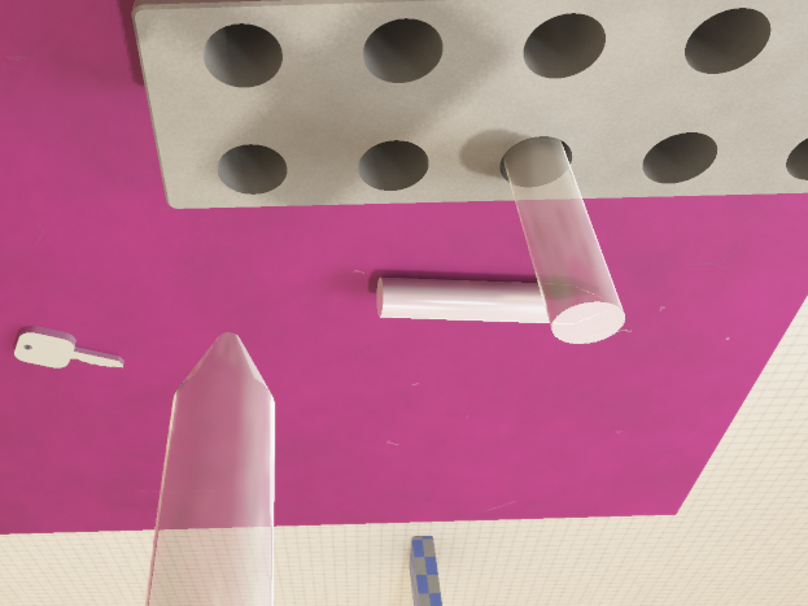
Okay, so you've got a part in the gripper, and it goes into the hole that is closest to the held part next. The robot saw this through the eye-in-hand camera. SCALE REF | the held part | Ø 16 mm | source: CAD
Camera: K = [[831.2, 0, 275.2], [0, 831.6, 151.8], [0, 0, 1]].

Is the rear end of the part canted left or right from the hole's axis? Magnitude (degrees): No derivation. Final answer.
1 degree left
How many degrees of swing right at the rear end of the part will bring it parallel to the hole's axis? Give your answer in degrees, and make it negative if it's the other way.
+1
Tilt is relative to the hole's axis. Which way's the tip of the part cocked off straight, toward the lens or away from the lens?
Away
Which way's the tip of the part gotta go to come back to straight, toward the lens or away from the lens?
Toward
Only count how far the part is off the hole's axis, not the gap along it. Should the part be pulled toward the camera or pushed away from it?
pulled
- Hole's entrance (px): [243, 56]
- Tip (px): [228, 340]
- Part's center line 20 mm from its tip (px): [221, 435]
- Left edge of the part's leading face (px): [216, 340]
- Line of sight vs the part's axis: 44 degrees
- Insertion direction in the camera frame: [0.00, -0.69, 0.73]
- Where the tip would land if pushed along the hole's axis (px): [242, 60]
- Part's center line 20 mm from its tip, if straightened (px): [222, 451]
